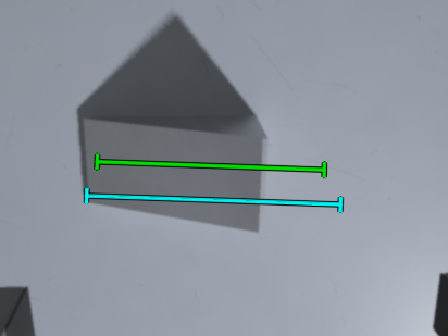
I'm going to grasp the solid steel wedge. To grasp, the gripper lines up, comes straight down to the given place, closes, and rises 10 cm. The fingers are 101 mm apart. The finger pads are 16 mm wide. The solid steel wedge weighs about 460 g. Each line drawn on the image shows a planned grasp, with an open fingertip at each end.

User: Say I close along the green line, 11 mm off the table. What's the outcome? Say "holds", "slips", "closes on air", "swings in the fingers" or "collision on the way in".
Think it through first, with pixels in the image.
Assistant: Open fingertips: (97, 161) and (324, 169)
Way in: clear.
The fingers overlap it by 22 mm from their tips.
They meet a corner or a slope.
That's too steep for friction to hold.
Answer: slips
